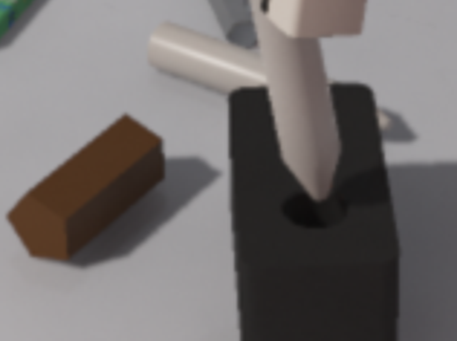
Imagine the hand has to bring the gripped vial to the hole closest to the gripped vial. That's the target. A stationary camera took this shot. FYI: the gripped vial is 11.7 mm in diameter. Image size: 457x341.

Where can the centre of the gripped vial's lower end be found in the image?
(320, 196)
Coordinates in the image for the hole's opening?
(316, 207)
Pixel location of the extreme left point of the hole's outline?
(283, 207)
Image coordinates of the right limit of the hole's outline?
(348, 207)
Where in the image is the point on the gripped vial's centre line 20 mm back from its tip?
(303, 111)
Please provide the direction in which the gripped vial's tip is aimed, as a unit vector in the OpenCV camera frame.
[0.15, 0.84, 0.51]
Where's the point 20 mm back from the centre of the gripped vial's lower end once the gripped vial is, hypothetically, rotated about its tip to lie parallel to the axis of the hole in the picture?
(320, 114)
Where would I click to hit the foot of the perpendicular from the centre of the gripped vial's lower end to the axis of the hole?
(316, 197)
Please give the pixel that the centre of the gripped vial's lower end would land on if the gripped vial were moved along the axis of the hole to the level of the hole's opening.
(320, 206)
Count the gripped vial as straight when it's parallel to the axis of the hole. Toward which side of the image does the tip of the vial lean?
Right
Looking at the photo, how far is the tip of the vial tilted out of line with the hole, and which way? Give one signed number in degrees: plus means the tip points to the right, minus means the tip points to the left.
10°
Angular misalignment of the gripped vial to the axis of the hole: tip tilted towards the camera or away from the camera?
Towards
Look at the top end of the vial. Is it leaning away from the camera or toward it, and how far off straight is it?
Away from the camera, 4 degrees
